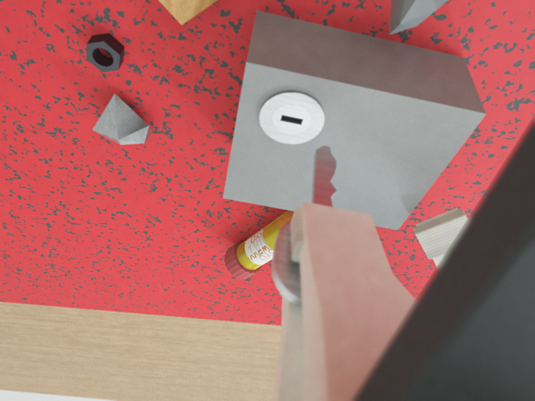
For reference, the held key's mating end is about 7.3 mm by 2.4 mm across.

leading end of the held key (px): (325, 148)
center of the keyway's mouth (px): (291, 119)
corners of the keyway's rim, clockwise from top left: (281, 114), (303, 118), (301, 125), (280, 120)
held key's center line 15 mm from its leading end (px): (325, 180)
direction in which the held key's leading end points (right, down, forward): [0.11, -0.73, 0.67]
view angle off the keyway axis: 39°
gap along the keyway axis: 12.8 mm
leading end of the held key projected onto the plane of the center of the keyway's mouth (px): (325, 123)
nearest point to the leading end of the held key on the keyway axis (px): (290, 144)
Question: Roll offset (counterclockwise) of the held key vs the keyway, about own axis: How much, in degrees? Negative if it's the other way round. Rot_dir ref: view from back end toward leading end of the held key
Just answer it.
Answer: -1
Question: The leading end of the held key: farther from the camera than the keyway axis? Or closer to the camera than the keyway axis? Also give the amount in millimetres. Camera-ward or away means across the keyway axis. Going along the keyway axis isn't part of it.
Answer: 1.7 mm farther
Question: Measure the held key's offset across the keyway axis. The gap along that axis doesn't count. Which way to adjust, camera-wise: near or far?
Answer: Near.
